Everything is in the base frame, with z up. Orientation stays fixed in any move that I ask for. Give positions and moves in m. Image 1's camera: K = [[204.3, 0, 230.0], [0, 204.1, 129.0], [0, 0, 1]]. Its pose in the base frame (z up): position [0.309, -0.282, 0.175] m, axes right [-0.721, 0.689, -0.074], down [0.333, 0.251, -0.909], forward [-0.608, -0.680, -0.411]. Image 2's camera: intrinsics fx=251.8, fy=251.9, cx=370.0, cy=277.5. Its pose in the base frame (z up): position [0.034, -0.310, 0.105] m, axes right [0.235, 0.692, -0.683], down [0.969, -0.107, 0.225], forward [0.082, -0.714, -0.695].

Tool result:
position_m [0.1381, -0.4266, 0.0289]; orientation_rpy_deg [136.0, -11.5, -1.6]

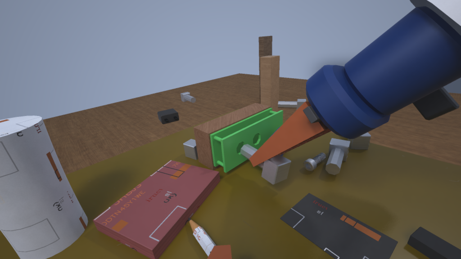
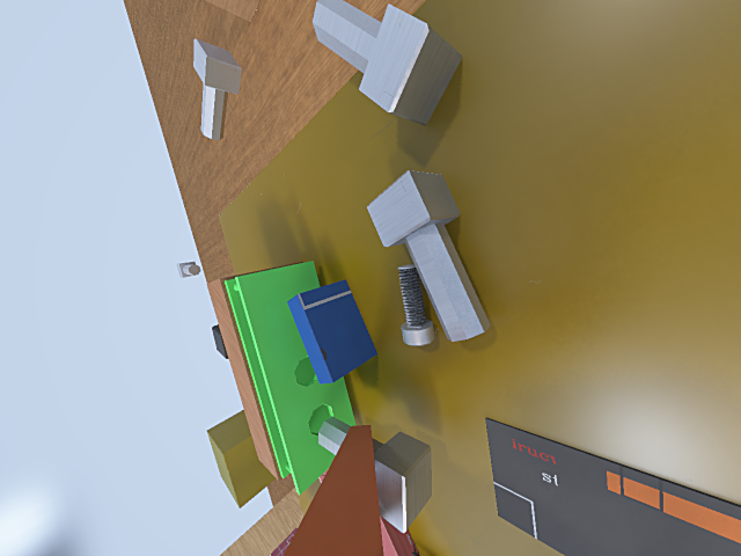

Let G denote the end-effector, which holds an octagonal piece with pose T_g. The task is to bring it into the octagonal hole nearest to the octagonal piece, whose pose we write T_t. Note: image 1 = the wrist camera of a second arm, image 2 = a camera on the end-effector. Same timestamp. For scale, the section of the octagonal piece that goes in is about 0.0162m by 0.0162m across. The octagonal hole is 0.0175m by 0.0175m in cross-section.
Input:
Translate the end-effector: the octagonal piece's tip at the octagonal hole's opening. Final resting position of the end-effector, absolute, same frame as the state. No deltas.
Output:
[0.1349, -0.4369, 0.0265]
